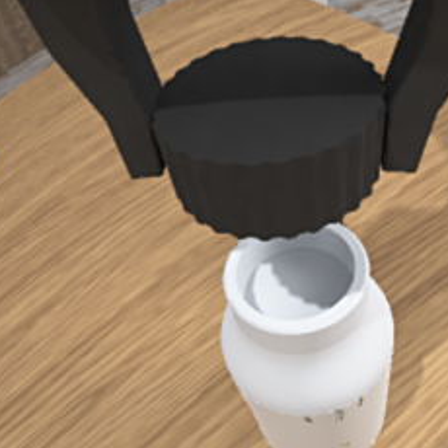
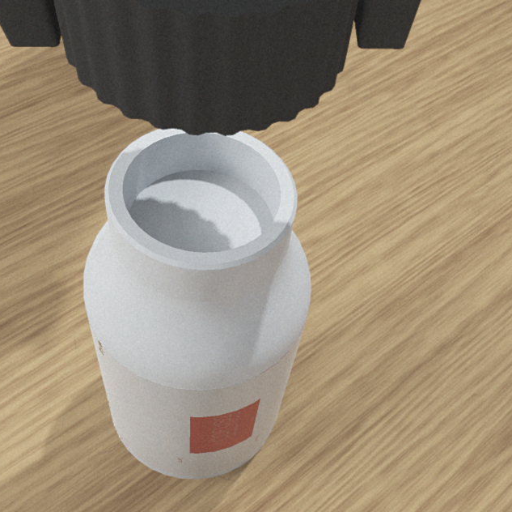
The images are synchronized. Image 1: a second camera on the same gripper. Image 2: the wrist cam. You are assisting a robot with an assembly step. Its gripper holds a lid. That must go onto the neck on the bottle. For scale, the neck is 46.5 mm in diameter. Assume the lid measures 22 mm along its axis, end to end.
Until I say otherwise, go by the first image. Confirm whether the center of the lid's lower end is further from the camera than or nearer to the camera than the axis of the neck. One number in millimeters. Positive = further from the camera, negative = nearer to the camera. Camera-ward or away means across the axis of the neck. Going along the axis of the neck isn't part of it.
1
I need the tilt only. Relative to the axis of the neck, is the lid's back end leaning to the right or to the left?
right
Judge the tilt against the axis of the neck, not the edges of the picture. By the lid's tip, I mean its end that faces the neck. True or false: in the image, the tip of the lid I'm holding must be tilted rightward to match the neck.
True
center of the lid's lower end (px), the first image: [276, 162]
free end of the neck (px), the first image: [294, 268]
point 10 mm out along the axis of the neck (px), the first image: [291, 248]
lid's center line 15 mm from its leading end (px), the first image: [270, 115]
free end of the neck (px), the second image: [203, 188]
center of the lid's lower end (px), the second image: [208, 33]
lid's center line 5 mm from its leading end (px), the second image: [208, 9]
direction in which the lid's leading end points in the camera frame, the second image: [-0.10, 0.50, 0.86]
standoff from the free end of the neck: 44 mm
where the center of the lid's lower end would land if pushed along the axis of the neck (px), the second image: [202, 192]
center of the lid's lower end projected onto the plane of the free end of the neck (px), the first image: [294, 265]
